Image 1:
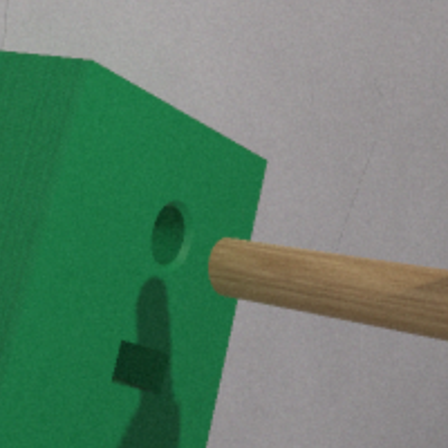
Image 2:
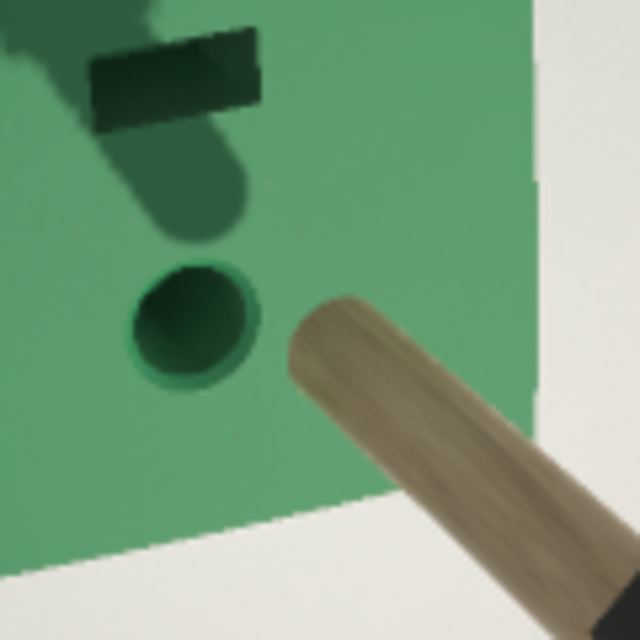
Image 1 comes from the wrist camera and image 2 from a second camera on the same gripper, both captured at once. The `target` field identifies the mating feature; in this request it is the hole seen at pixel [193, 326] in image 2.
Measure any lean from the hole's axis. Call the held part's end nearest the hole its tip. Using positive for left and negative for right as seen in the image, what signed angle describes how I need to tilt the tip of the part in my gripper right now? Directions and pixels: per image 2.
-7.2°

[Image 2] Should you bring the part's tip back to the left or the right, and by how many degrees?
The right, 7.2°

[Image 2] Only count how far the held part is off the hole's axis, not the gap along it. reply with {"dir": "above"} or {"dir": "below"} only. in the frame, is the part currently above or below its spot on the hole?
{"dir": "above"}

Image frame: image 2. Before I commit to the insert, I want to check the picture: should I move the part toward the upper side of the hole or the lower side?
Move it toward the lower side in the picture.

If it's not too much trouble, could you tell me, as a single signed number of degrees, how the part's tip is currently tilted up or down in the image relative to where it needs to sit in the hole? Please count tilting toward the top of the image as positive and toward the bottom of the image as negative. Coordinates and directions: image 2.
+2.5°

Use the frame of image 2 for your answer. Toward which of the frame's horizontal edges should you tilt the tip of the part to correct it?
Toward the bottom edge

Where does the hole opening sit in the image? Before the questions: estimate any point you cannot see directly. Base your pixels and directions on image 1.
(172, 236)

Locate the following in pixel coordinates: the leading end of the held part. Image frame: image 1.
(226, 266)

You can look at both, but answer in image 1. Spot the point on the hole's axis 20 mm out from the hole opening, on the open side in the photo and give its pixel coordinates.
(291, 266)

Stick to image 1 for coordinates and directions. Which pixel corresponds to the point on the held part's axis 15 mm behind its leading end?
(322, 283)

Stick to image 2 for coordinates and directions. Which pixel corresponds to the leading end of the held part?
(335, 347)

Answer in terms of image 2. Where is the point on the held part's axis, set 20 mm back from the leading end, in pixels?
(479, 478)

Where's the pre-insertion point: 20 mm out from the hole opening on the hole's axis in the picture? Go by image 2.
(281, 437)

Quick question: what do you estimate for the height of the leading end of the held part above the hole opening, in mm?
14.0

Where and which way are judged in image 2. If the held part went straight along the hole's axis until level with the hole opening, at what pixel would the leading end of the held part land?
(270, 276)

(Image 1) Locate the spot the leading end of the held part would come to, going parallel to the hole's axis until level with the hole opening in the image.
(145, 245)
